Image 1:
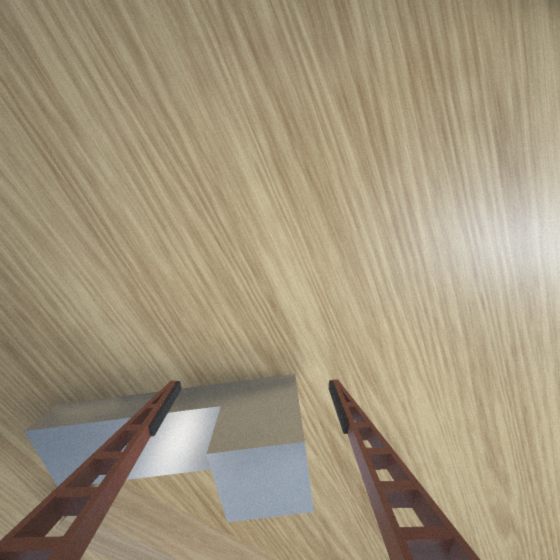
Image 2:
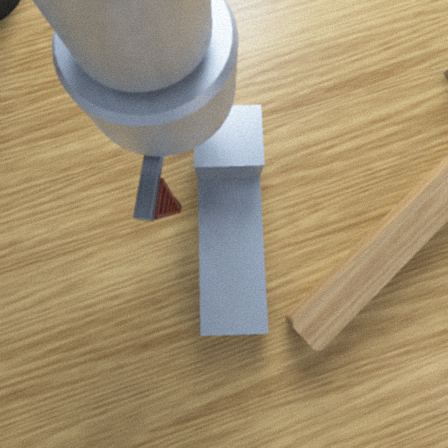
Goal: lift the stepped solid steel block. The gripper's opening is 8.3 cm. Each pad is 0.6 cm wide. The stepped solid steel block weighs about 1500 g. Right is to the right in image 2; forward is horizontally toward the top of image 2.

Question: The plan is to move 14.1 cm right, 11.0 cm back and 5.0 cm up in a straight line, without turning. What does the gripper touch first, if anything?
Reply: The stepped solid steel block
